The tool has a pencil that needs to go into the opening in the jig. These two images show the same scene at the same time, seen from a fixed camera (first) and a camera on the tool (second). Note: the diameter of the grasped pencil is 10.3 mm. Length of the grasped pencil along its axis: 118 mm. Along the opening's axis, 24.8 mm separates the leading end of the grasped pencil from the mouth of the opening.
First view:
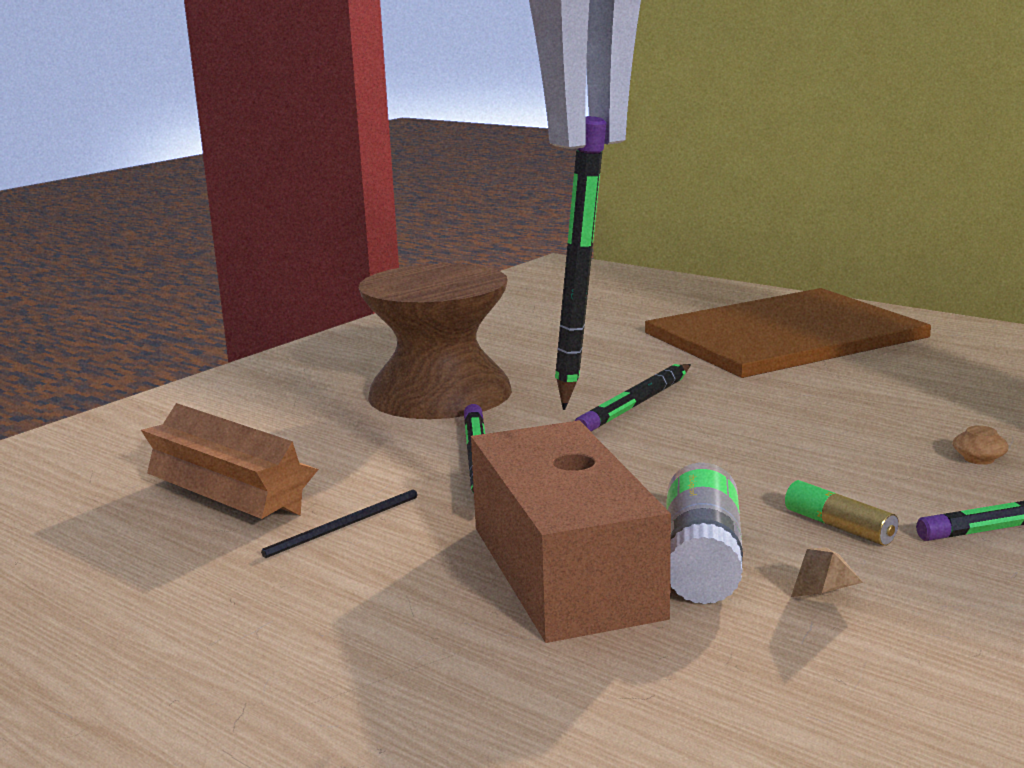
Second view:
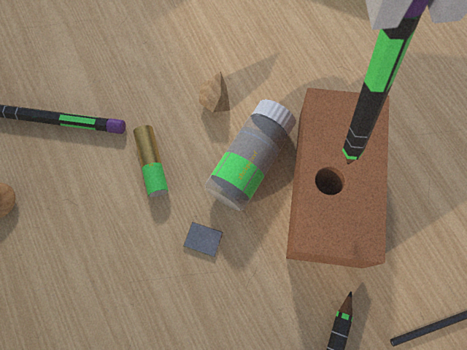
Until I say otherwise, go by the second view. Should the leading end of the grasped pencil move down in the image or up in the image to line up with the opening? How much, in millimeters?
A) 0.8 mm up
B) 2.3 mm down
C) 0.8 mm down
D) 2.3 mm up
B

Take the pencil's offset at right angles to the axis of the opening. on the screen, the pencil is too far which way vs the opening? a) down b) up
b

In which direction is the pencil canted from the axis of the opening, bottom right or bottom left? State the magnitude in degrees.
4° right

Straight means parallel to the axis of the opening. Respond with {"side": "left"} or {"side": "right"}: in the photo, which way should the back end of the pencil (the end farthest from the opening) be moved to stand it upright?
{"side": "right"}

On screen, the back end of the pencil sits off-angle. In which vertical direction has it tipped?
Up

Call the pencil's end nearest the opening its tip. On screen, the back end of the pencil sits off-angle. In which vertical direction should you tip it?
Down

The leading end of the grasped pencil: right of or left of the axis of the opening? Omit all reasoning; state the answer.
Right

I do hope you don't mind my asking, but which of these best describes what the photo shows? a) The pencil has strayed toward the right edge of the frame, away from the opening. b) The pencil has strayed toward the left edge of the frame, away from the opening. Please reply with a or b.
a

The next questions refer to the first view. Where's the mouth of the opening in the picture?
[573, 461]

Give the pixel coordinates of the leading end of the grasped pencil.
[563, 409]

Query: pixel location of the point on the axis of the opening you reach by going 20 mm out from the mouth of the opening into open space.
[572, 416]

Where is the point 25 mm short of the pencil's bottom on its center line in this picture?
[569, 352]

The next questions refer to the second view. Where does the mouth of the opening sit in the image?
[330, 180]

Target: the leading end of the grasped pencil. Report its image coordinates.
[348, 163]

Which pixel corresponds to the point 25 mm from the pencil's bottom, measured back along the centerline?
[356, 140]

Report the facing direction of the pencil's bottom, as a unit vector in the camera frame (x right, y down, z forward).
[0.10, 0.40, 0.91]

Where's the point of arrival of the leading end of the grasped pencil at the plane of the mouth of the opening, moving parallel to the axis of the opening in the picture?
[338, 176]

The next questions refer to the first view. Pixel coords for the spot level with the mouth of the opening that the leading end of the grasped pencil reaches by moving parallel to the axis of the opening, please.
[565, 466]

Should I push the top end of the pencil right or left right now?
Left

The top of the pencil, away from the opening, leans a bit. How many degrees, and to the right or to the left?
6° to the right
